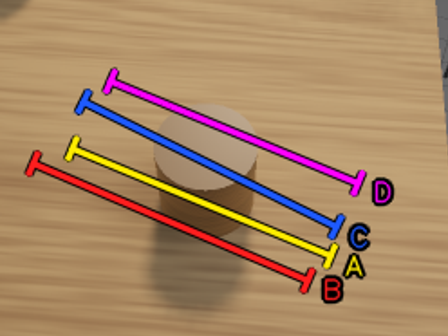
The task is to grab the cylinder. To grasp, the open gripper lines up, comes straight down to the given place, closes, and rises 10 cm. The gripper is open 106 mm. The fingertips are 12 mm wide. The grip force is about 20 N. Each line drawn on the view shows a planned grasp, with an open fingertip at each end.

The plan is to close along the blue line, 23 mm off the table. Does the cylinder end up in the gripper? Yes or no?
Yes
